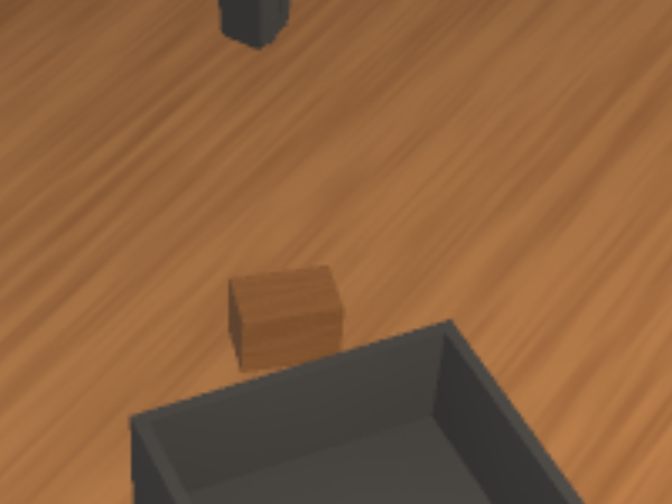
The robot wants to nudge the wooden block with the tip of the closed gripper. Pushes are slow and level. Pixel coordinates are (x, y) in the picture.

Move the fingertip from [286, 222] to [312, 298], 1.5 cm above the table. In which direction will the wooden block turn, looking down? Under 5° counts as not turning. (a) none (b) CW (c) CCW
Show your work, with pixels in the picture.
In the picture, it goes mostly down.
The center of mass is at [284, 318]. Projected to the push's height, it's at [285, 309].
The push's line passes right of the center of mass.
Pushing down, right of the center of mass, turns it clockwise.
Answer: b
